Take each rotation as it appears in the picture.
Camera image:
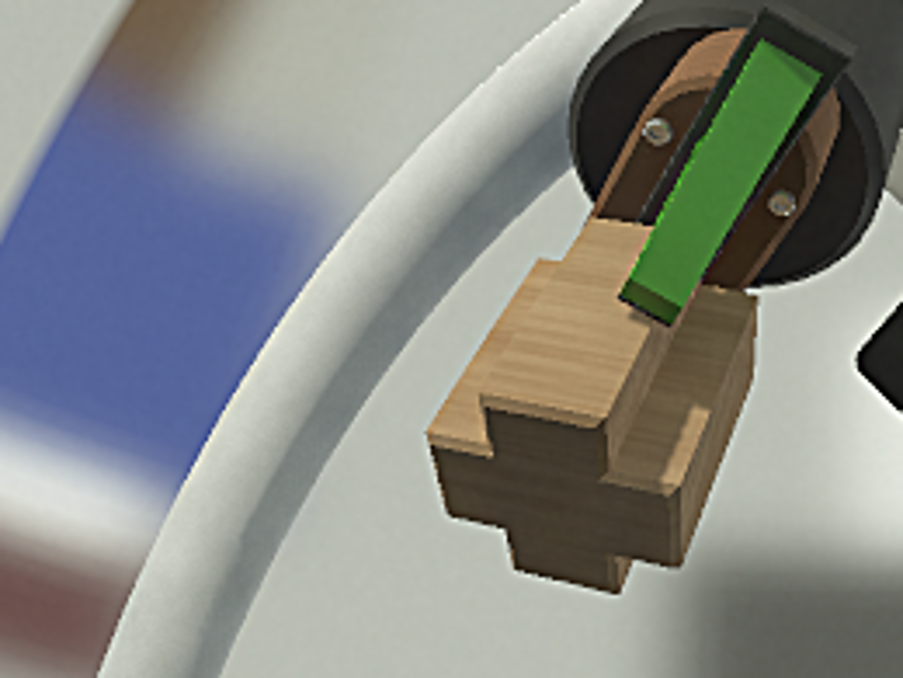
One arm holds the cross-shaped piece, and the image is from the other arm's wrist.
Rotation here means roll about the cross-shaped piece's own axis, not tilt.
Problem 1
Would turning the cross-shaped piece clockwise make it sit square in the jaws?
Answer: Yes
